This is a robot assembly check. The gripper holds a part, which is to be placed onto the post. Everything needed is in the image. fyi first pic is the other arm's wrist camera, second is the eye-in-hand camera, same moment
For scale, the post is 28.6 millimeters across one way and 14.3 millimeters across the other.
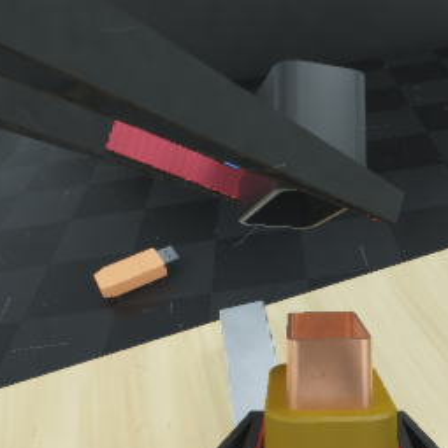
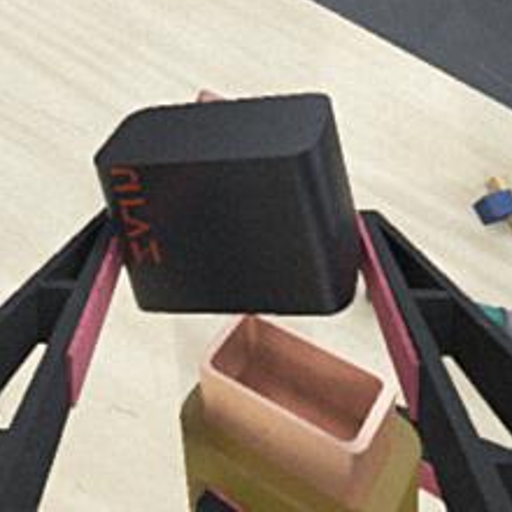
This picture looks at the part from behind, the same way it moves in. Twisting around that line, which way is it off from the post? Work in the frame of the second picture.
Counterclockwise.
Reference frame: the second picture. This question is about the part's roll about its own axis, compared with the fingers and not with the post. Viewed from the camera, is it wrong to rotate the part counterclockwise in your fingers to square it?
No
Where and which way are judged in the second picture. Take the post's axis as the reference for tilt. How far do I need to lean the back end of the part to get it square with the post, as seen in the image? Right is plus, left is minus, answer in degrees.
10°
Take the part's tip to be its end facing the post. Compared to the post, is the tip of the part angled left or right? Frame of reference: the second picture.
Right.
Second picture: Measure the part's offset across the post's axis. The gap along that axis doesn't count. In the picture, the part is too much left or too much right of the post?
Too much left
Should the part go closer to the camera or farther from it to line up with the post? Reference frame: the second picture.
Farther
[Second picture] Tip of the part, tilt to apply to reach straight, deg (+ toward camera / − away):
-8°
